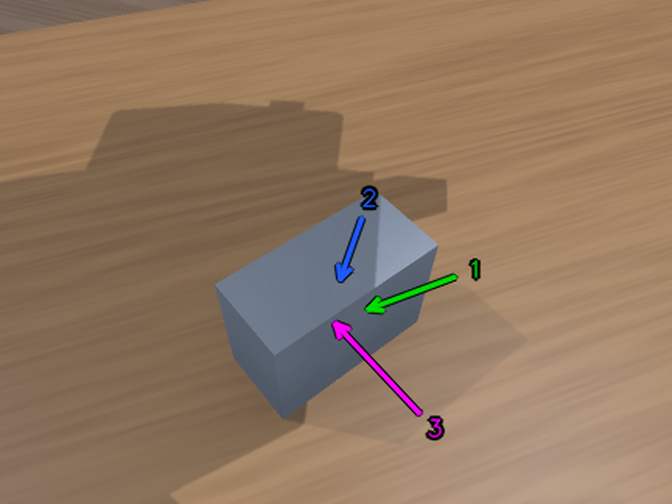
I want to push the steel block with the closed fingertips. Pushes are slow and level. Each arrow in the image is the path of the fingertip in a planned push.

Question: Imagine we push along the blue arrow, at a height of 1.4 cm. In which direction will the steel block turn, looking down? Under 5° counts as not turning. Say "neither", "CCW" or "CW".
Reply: CW
